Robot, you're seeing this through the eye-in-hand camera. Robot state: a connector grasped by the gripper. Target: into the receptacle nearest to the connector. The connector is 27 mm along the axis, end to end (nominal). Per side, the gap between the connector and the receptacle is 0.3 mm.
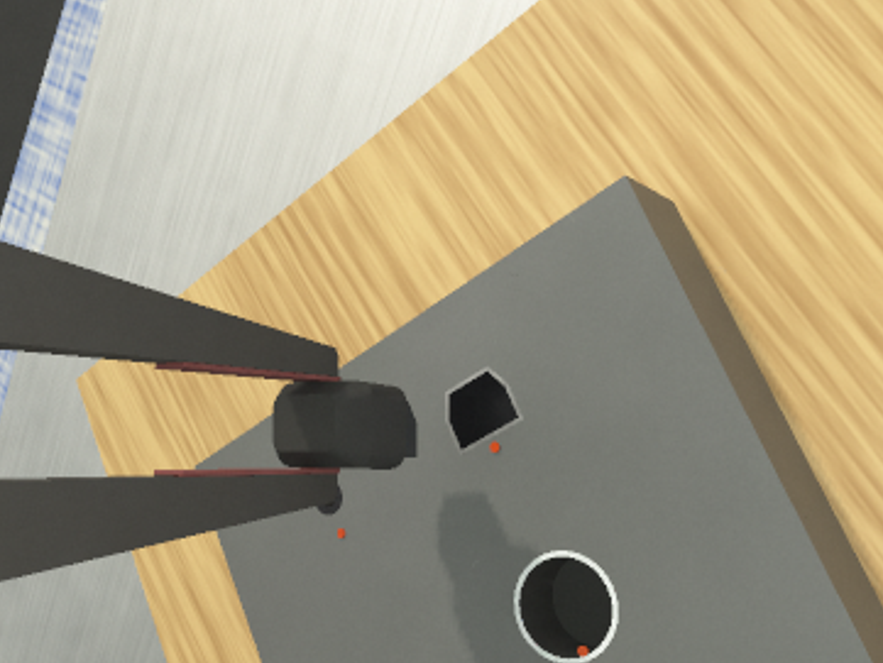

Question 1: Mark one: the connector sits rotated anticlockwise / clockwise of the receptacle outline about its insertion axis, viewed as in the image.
clockwise
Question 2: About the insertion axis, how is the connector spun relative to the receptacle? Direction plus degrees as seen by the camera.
CW 27°
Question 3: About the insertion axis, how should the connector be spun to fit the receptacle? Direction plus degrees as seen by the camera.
CCW 27°
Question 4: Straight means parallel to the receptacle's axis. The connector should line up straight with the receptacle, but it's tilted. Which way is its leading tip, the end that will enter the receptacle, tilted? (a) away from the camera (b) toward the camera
a
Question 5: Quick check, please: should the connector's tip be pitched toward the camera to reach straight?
Yes
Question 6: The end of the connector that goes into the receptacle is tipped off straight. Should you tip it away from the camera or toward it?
toward
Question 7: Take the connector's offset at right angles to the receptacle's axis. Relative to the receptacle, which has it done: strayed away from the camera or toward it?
away
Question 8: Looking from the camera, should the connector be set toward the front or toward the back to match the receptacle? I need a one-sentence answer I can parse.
It should be set toward the front.
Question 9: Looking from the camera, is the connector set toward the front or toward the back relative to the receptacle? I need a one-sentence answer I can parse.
It is set toward the back.
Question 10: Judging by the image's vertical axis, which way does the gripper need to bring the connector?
Up
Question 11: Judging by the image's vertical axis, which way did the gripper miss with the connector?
Down
